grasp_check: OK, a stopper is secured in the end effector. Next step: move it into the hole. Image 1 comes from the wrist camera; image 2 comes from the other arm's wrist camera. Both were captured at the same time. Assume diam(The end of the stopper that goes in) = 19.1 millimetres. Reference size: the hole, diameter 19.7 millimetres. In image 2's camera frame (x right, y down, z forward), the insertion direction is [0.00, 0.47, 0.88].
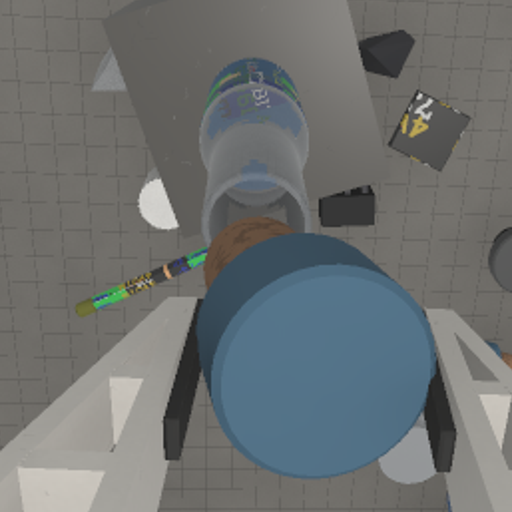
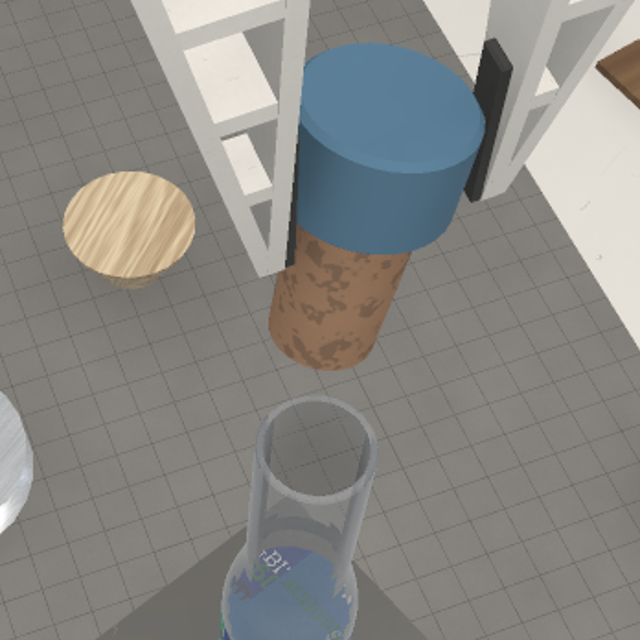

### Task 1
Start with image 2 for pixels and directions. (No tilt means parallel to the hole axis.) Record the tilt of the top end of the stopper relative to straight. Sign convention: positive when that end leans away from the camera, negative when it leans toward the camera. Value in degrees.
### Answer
10°
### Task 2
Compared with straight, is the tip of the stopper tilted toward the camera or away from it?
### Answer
The tip is tilted 10° toward the camera.
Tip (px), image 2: [321, 329]
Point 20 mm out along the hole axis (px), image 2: [326, 391]
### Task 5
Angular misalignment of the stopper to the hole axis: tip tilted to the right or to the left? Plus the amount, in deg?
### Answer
Left, 5 degrees
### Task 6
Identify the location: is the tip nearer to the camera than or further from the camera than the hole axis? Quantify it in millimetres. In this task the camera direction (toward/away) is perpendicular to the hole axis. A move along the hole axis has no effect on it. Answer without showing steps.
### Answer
Further, 3.3 mm
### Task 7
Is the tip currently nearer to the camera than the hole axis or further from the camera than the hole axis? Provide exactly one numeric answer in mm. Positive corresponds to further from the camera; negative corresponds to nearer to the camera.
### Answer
3.3
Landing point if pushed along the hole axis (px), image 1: [255, 207]
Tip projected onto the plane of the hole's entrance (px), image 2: [305, 429]
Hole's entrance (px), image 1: [256, 226]
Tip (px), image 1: [256, 268]
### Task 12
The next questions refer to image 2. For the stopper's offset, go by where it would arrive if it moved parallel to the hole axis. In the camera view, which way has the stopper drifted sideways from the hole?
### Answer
To the left
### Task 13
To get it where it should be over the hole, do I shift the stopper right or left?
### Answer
right
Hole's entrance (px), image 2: [316, 447]
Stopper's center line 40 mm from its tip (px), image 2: [380, 133]
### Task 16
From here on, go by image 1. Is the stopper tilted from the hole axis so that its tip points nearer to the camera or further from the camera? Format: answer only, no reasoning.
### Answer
Further
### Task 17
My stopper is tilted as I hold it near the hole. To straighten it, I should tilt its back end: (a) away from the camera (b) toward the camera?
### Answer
a
